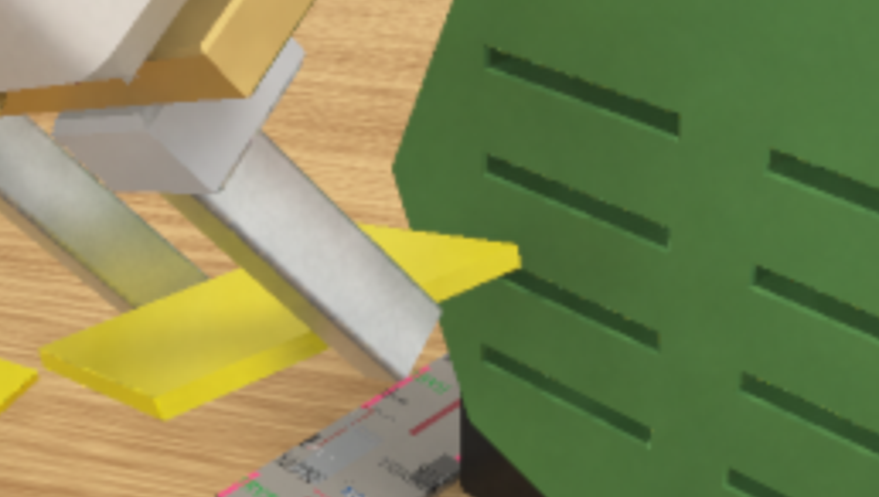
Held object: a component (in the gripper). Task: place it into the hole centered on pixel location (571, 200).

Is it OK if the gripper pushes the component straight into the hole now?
No. Tilt the component's back end 6° down in the image and 6° toward the camera, pivoting on its leading end. Turn it 19° clockwise, as seen from its back end. Shift the component 4.1 mm down in the image and 9.9 mm away from the camera. Then guide it straight in.

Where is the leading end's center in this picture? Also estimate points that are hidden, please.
(434, 242)

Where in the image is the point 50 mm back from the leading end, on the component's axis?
(94, 381)

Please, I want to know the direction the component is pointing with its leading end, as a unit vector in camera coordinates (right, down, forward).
[0.72, -0.34, 0.61]

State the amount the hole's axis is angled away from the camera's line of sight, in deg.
46°

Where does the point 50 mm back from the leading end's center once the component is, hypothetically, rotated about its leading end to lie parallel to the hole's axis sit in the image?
(126, 411)

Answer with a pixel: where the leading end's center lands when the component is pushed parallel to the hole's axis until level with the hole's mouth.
(600, 154)
